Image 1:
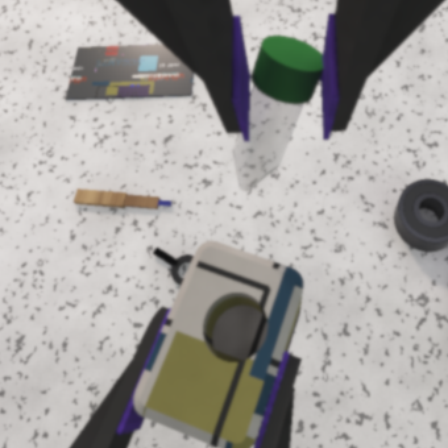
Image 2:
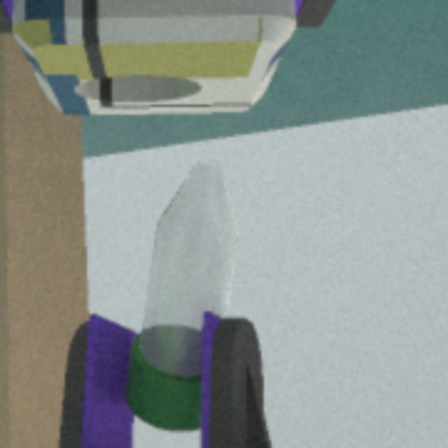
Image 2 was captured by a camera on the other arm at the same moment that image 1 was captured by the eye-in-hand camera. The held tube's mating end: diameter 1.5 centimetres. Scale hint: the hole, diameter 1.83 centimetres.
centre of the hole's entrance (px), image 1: [235, 326]
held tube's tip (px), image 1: [244, 187]
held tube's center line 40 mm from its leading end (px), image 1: [283, 80]
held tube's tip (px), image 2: [208, 160]
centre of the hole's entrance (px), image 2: [138, 89]
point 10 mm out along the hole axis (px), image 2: [139, 159]
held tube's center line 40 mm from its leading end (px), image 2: [178, 358]
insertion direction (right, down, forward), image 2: [-0.02, -0.95, 0.31]
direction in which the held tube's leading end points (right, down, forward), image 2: [0.13, -0.96, -0.23]
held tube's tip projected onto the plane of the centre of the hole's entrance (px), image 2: [207, 133]
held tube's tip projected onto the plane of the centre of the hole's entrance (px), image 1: [245, 193]
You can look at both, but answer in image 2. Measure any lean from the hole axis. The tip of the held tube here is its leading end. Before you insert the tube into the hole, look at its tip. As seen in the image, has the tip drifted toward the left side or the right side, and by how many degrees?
The right side, 9 degrees
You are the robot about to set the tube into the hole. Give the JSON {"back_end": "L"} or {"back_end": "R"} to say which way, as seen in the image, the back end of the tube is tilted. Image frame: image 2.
{"back_end": "L"}
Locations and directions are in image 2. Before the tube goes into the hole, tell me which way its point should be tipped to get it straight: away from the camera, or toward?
Away
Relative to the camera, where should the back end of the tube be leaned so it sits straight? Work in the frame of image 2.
Toward the camera
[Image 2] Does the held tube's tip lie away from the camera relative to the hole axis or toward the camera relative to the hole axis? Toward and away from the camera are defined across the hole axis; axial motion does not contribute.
away
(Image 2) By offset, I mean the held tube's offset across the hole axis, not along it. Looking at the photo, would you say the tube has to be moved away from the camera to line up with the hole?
No
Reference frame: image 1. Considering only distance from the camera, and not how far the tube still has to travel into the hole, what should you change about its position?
Move it closer to the camera
